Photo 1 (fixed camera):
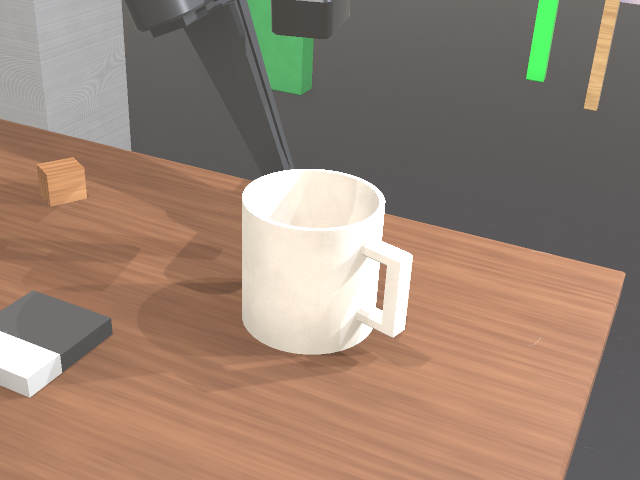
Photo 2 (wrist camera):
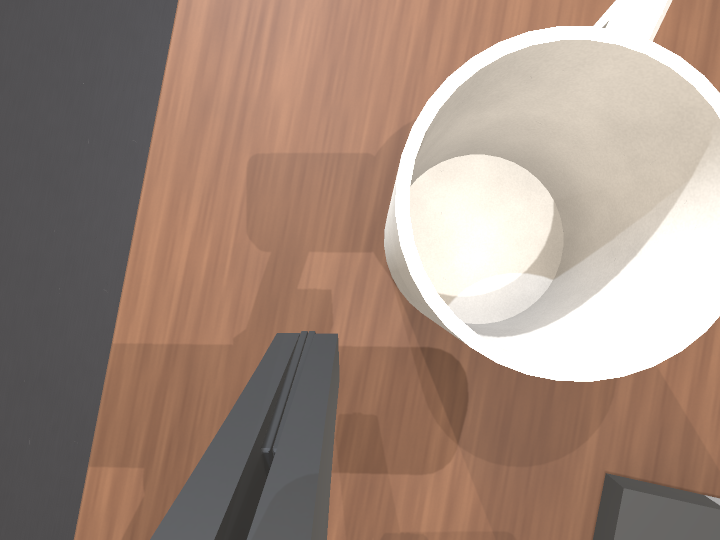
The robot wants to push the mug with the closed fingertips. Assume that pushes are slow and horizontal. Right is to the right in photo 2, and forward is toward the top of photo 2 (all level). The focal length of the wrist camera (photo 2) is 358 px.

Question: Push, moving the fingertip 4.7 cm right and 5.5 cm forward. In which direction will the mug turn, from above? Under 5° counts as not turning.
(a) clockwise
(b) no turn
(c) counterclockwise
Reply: a

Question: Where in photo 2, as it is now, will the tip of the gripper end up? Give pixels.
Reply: [461, 172]

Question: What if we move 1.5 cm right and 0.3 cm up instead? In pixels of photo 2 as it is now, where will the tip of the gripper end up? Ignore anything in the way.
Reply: [359, 354]

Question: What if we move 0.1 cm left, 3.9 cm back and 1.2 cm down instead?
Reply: [312, 460]

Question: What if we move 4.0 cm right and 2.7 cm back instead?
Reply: [441, 444]

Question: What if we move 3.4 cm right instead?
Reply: [420, 353]

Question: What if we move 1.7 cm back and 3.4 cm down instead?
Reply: [324, 377]

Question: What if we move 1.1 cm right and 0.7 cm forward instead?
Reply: [347, 328]
